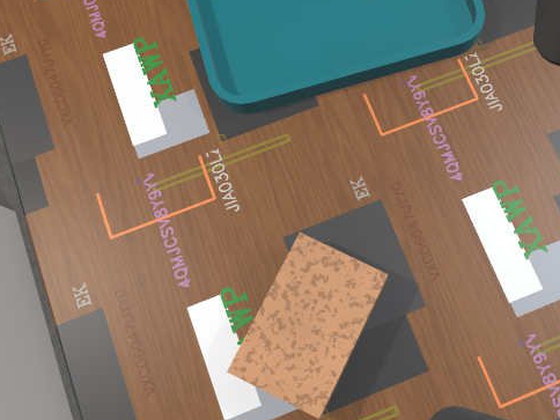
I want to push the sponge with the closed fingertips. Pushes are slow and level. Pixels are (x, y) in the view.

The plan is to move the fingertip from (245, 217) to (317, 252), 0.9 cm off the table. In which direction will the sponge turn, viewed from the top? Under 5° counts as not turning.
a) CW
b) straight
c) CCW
a
